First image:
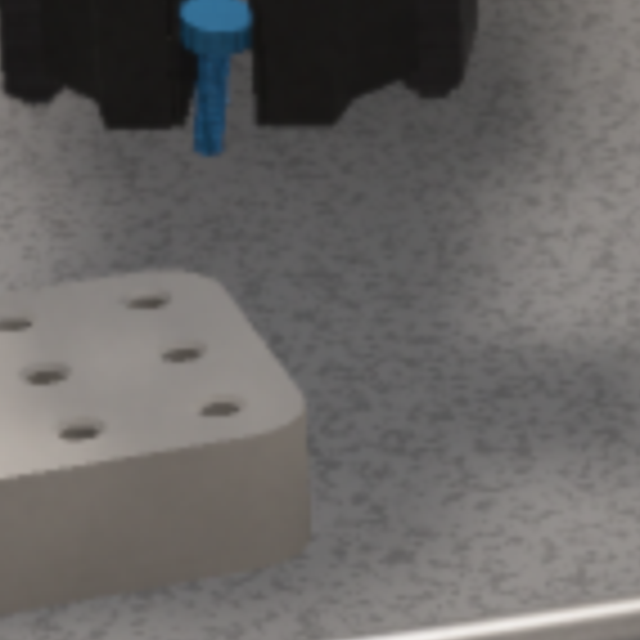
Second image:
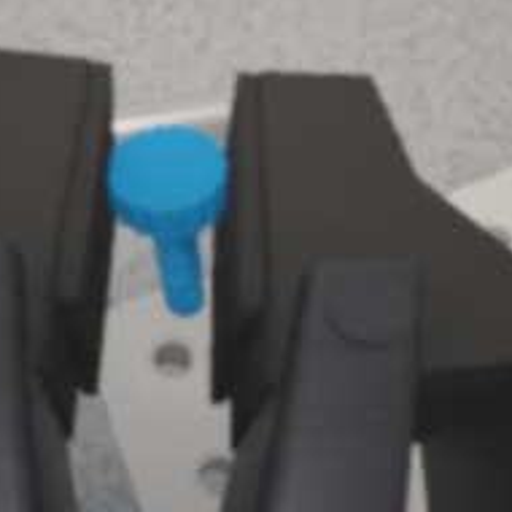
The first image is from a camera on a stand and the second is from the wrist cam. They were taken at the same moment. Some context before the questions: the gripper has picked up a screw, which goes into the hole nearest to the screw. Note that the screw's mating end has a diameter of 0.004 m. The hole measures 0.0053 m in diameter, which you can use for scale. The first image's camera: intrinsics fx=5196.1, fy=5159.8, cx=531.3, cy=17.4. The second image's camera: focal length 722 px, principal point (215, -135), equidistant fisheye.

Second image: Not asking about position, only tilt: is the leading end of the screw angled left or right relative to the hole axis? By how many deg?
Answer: Right, 8°

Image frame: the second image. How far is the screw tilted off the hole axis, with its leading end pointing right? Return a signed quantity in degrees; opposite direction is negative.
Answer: 8

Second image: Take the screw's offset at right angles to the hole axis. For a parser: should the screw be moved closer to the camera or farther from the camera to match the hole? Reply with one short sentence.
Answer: It should be moved farther from the camera.

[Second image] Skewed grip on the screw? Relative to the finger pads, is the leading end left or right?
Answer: Right

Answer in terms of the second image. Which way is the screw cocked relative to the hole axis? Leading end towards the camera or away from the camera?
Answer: Towards
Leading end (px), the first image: (207, 148)
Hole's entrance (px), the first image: (219, 405)
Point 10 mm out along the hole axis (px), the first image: (215, 334)
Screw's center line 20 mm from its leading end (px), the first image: (217, 14)
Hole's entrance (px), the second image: (173, 357)
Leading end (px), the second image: (185, 301)
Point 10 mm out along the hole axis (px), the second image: (175, 333)
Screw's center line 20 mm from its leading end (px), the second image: (166, 167)
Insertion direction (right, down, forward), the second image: [-0.08, 0.84, 0.54]
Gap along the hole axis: 33.8 mm
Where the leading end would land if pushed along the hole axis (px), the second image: (172, 391)
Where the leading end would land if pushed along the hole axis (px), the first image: (221, 388)
